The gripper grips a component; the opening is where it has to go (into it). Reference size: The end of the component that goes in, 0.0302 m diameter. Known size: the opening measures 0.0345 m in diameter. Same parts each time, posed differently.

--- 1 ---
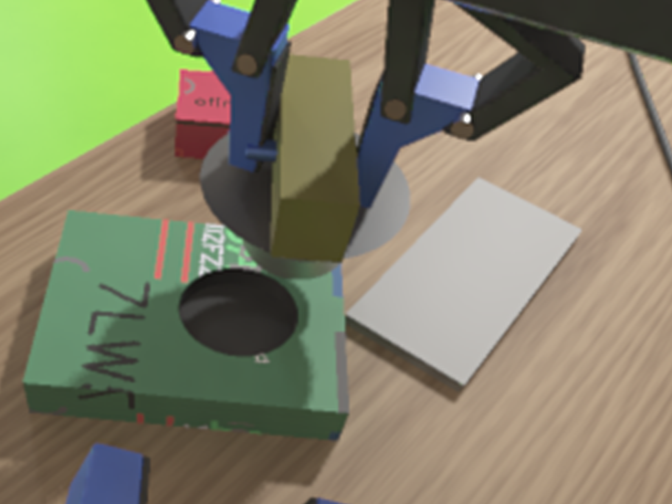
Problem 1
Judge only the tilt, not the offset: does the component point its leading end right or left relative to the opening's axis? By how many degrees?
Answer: 0°
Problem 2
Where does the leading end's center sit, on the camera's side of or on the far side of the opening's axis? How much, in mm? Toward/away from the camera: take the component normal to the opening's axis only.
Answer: far side, 18 mm
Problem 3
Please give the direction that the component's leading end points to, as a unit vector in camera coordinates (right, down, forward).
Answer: [-0.07, 0.55, 0.83]

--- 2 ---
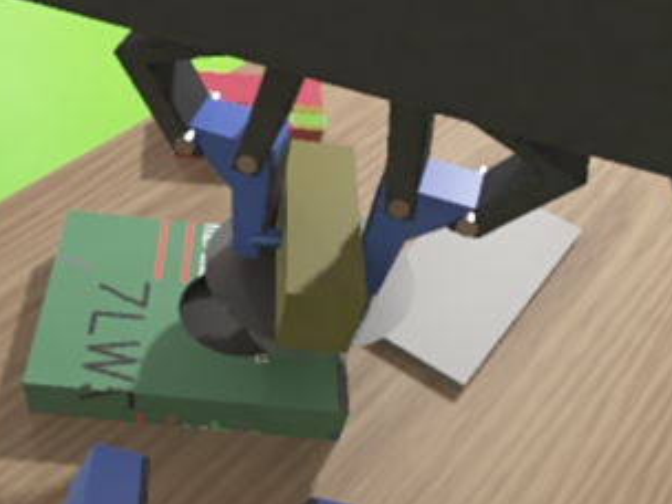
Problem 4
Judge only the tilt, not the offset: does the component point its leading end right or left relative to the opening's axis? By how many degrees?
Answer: 0°
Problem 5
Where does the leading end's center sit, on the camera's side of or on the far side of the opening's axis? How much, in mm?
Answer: camera's side, 1 mm
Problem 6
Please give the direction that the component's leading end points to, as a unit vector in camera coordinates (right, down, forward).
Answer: [-0.09, 0.57, 0.81]

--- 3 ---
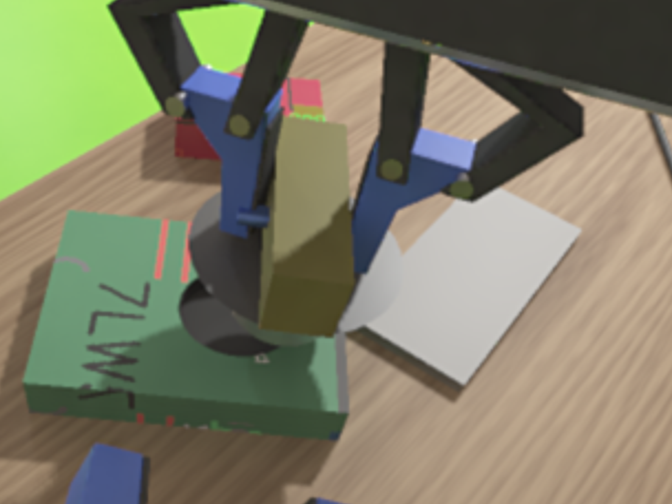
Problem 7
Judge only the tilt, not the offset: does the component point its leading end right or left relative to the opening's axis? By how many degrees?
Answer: left, 2°
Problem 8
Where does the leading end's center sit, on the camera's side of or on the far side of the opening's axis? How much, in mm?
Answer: camera's side, 2 mm
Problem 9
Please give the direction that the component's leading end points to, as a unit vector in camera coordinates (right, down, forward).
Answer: [-0.12, 0.55, 0.83]

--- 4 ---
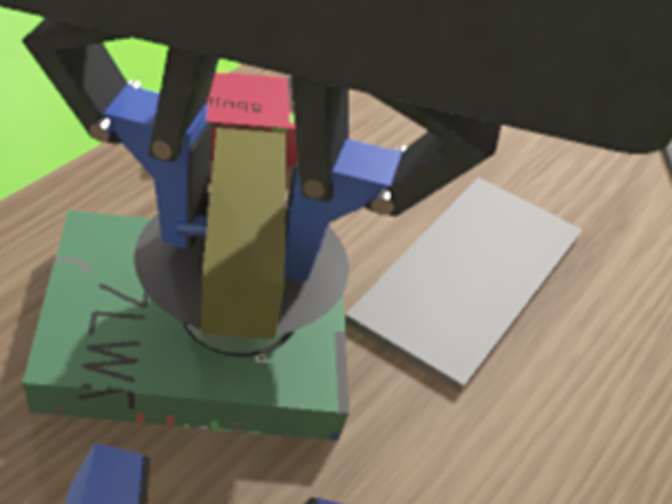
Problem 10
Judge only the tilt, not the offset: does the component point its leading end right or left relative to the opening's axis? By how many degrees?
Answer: right, 2°
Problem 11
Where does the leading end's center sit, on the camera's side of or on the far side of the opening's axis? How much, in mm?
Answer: camera's side, 4 mm
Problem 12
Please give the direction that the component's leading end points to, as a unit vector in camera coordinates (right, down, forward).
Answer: [-0.05, 0.59, 0.80]

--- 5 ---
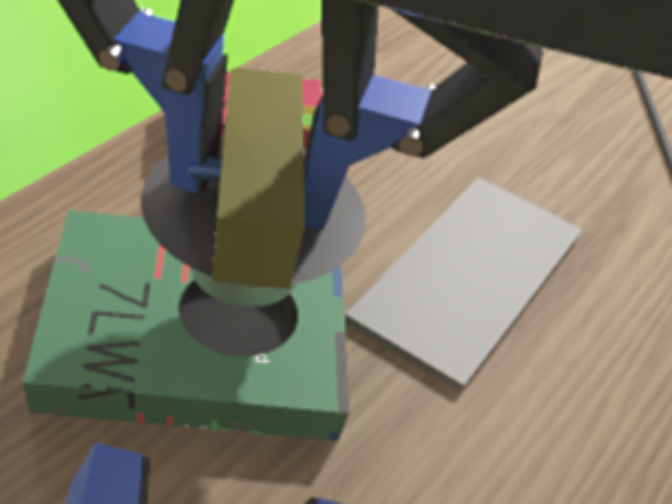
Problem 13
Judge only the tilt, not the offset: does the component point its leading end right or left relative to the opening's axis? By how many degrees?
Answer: 0°
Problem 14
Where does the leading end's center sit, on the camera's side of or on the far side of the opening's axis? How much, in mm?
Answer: 0 mm
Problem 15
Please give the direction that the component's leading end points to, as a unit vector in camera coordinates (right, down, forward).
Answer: [-0.09, 0.57, 0.81]

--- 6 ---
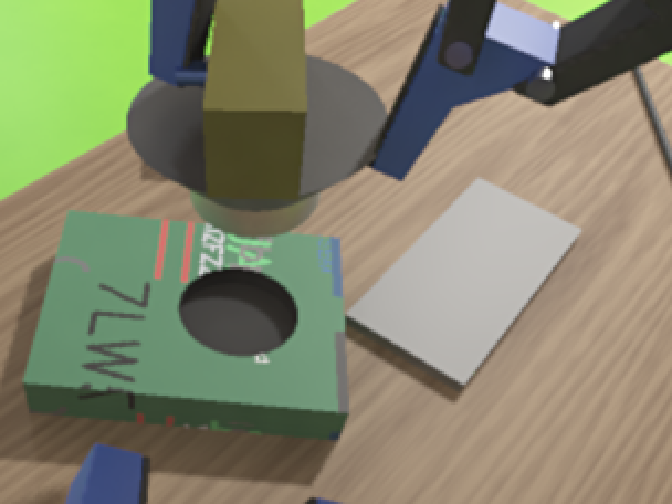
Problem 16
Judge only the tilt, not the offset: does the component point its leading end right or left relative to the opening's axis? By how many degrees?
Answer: right, 6°
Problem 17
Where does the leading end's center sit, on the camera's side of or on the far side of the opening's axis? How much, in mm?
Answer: camera's side, 5 mm
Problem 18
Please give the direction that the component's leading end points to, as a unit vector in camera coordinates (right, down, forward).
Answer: [0.01, 0.59, 0.80]

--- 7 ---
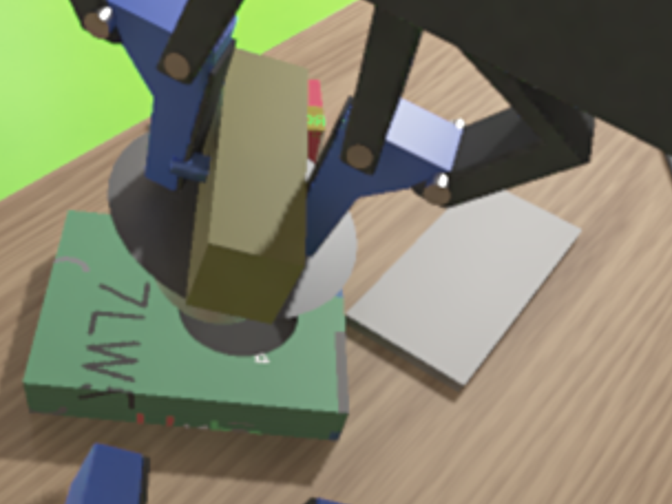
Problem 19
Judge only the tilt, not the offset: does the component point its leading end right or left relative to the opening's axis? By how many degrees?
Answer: left, 11°
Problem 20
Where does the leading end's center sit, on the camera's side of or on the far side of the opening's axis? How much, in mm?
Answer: camera's side, 19 mm
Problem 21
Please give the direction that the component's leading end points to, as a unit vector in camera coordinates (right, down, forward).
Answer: [-0.27, 0.47, 0.84]

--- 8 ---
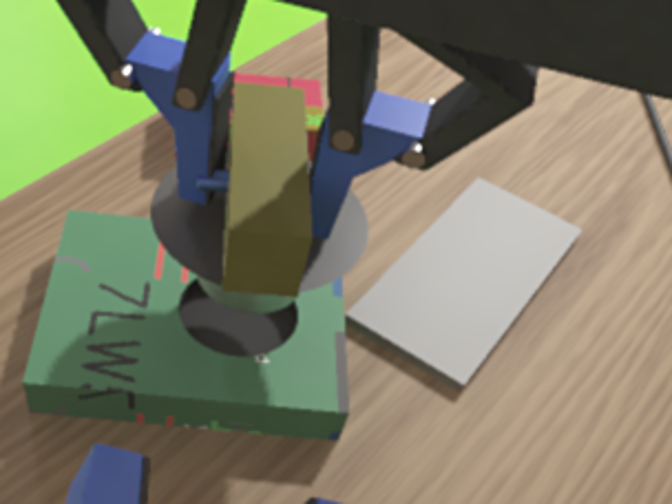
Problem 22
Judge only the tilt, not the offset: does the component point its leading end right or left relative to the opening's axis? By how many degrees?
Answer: 0°
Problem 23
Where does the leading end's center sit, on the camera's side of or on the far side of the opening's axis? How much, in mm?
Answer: far side, 3 mm
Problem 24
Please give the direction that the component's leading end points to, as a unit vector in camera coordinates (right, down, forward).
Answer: [-0.09, 0.57, 0.81]
